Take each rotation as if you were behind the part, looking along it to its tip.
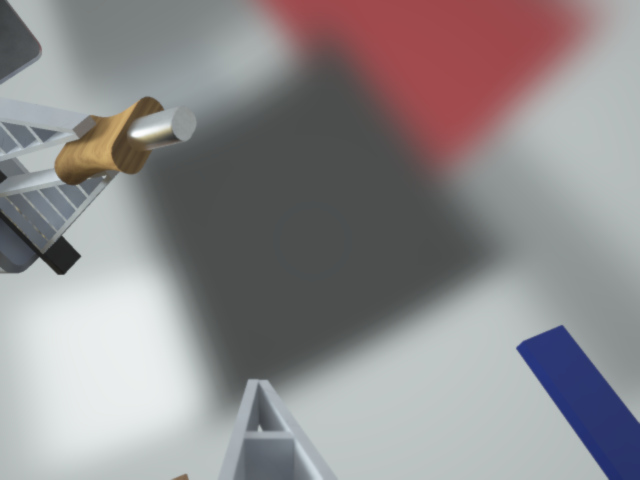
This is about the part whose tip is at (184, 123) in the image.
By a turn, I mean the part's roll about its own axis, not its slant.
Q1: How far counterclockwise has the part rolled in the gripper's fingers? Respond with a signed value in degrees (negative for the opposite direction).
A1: -14
